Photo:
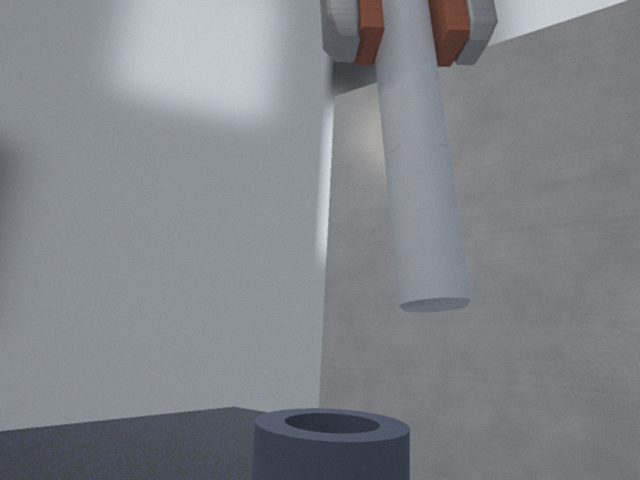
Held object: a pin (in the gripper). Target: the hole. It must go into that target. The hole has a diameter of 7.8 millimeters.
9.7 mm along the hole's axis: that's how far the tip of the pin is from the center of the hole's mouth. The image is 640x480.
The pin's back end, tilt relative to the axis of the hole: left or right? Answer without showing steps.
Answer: left
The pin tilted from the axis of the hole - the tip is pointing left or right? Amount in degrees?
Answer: right, 6°
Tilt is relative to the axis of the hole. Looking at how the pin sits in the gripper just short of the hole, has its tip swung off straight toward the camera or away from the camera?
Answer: Its tip has swung 5° toward the camera.
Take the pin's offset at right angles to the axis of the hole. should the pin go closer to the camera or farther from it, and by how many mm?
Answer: closer to the camera, 4 mm
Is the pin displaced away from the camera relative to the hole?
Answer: Yes
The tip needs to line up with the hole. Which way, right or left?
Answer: left
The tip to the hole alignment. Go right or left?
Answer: left
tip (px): [434, 308]
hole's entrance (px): [332, 422]
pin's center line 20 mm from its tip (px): [412, 117]
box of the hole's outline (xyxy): [284, 413, 379, 433]
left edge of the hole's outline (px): [285, 418]
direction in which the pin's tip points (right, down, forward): [0.04, 0.95, -0.29]
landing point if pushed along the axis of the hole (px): [435, 420]
